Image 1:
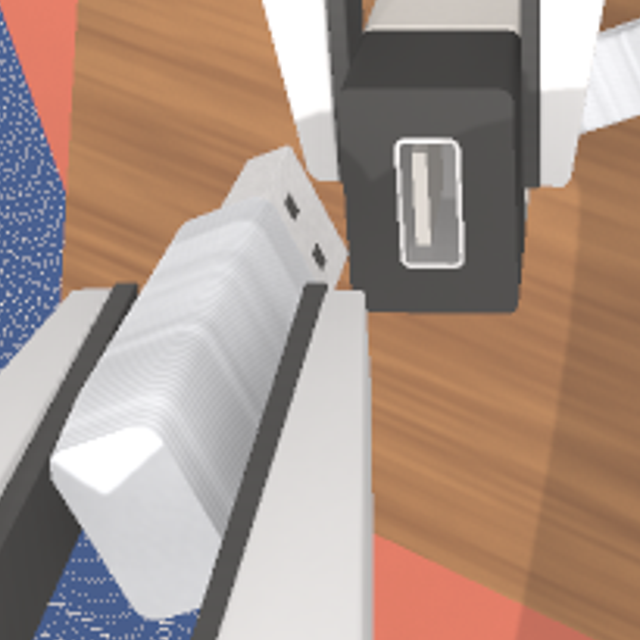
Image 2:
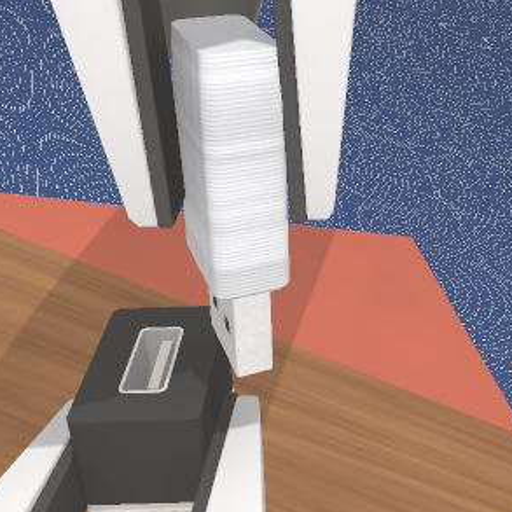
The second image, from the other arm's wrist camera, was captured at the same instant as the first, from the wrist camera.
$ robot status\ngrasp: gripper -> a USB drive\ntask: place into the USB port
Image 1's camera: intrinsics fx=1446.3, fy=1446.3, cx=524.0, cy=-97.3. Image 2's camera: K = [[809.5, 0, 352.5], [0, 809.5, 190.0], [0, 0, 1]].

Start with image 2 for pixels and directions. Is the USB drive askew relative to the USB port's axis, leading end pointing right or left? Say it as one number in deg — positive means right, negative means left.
-2
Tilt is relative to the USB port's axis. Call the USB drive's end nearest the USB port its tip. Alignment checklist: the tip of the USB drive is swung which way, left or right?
left
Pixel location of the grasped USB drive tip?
(241, 345)
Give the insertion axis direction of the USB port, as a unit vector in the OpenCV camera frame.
[0.03, 0.90, 0.44]
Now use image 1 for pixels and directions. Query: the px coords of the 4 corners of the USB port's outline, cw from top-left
(398, 142), (455, 142), (460, 264), (405, 263)
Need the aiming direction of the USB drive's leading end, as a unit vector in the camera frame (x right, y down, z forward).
[0.09, -0.31, 0.95]
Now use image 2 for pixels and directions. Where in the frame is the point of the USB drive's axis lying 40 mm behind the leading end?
(223, 34)
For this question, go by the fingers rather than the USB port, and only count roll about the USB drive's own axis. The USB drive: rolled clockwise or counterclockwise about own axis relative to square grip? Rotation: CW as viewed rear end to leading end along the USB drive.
Counterclockwise
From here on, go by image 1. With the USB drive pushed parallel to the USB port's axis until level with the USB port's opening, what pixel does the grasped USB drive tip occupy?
(303, 194)
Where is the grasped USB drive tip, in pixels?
(298, 207)
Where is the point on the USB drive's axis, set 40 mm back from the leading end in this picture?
(147, 524)
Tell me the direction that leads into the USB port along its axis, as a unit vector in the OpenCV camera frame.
[0.05, -0.32, 0.95]
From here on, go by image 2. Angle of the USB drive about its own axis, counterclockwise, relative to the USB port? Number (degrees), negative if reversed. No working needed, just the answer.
23
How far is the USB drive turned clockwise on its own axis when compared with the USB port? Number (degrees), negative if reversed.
-23
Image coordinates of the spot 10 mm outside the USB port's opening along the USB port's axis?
(141, 292)
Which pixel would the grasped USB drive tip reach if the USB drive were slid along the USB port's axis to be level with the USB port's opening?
(242, 360)
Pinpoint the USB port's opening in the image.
(152, 358)
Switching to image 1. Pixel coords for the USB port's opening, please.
(430, 204)
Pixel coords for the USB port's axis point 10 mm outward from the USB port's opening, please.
(416, 265)
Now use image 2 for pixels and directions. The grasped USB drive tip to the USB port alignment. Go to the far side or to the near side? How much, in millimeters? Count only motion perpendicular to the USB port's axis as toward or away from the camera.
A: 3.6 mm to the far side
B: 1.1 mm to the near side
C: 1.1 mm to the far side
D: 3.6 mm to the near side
A
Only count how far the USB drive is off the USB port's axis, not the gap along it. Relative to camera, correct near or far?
Far
